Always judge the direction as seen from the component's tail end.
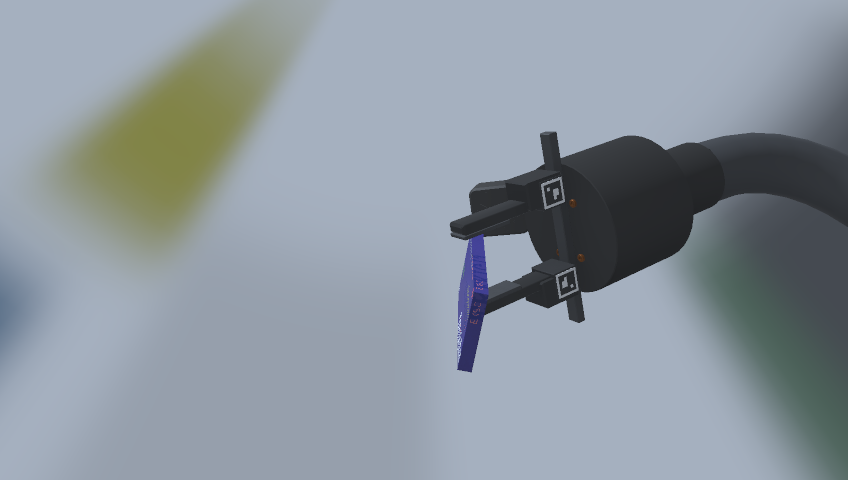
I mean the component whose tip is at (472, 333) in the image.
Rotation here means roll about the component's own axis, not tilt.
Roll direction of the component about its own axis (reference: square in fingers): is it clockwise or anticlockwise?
Anticlockwise
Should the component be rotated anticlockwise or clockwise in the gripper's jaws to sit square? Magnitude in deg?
Clockwise, 21.5 degrees
